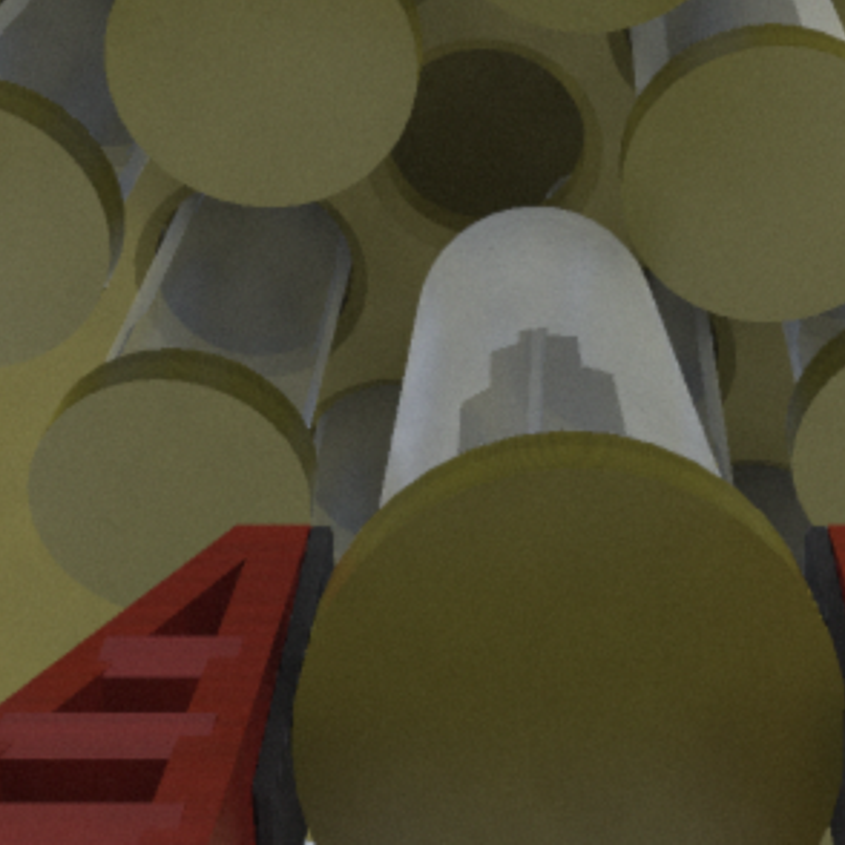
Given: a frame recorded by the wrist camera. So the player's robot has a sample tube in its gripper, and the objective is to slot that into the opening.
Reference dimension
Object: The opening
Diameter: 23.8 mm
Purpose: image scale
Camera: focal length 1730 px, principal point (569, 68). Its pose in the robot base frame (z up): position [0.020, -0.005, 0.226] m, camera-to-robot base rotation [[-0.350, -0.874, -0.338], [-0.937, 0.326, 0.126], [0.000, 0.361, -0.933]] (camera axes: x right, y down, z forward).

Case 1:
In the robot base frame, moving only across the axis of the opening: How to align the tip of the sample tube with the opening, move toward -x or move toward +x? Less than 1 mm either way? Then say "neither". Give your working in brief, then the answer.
Move to the right ≈ -6.8 mm, along [-0.42, -0.91, 0.00]
Move further from the camera ≈ 0.3 mm, along [-0.91, 0.42, 0.00]
x: -6.8 × -0.42 + 0.3 × -0.91 = 2.6 mm
=> +x
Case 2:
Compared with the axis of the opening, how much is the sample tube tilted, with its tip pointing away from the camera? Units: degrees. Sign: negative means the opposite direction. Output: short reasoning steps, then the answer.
Tip at (535, 320)
50 mm back along its center line: (551, 508)
If it were straight, that would be at (522, 687)
The difference has a component of 163.2 px nearer to the camera
At about 12.3 px/mm, that's 163.2 / 12.3 = 13.3 mm
Its rear end leans asin(13.3 / 50) = 15° that way, so its tip points further from the camera
=> 15
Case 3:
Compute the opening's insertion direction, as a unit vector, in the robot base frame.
[0.00, 0.00, -1.00]
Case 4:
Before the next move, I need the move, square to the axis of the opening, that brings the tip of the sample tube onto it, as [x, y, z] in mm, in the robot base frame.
[2.6, 6.3, 0.0]
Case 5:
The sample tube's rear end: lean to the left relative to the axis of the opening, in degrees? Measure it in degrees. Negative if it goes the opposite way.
-1
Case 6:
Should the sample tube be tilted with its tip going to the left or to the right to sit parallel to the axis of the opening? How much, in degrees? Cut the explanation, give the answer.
1° right
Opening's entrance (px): (482, 150)
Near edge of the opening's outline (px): (489, 55)
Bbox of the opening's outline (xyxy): [380, 55, 584, 242]
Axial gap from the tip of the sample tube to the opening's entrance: 39.1 mm
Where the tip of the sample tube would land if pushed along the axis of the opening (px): (541, 152)
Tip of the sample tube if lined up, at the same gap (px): (463, 318)
